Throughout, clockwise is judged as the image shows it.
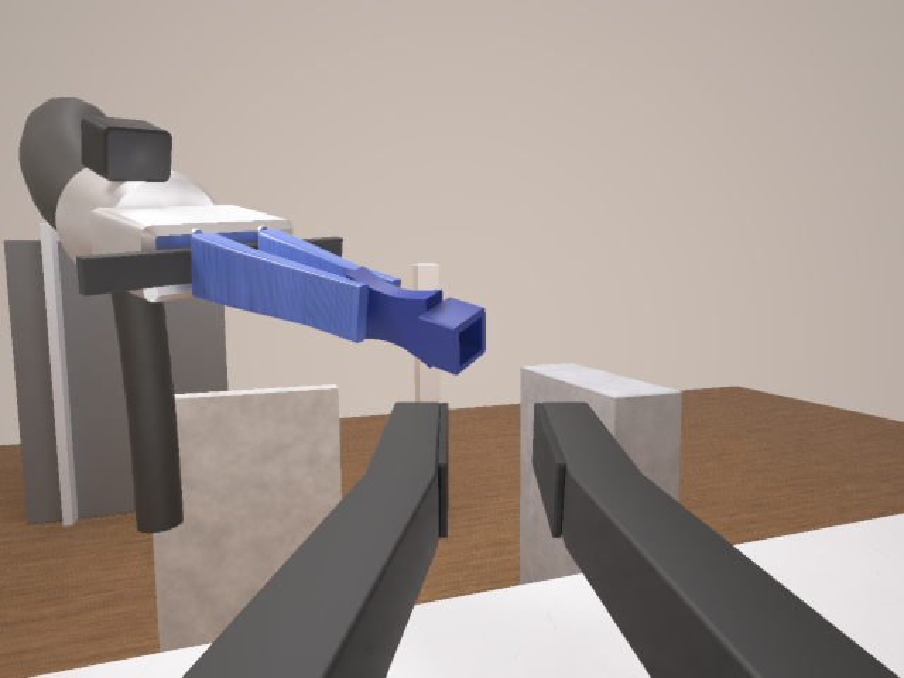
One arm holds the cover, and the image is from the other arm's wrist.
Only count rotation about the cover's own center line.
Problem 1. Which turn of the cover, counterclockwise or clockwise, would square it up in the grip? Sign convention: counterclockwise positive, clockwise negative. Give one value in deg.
-15
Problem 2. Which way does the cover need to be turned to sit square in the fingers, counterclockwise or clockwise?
Clockwise
